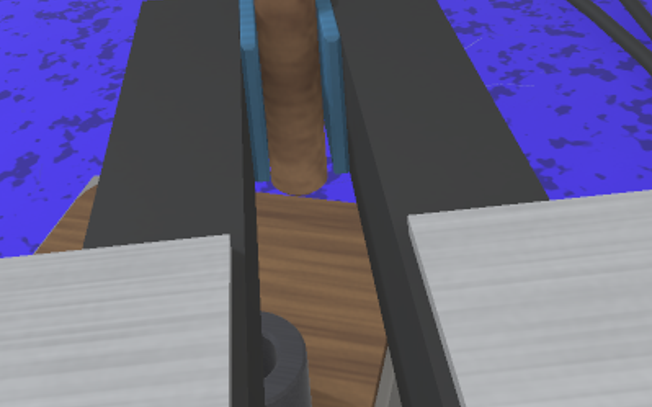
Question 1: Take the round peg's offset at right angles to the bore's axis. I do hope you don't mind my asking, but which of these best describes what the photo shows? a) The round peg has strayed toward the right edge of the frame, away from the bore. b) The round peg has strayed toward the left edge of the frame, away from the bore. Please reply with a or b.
a
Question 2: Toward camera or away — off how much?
9.2 mm away from the camera.
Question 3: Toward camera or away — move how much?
9.2 mm toward the camera.
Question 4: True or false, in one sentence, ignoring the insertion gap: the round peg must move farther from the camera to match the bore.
False, it must not move farther from the camera.
